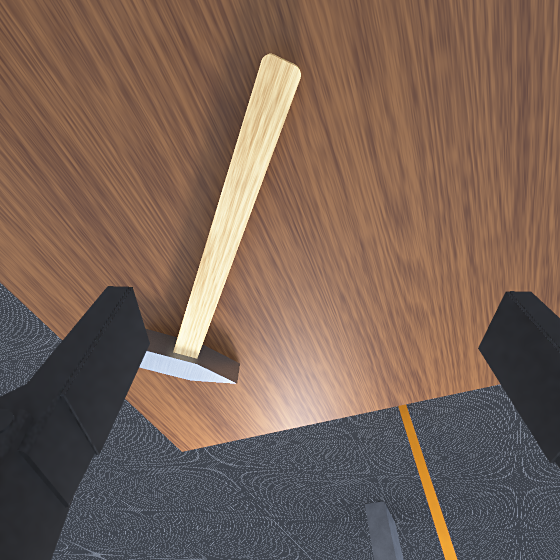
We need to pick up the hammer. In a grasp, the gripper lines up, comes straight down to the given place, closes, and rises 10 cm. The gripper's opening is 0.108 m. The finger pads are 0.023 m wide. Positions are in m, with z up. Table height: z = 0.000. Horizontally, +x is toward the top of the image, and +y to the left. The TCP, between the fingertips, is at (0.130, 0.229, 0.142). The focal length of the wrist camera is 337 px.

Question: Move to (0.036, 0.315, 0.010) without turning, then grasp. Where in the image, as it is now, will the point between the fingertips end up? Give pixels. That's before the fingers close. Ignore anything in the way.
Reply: (188, 296)

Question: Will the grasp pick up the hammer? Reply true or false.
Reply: true
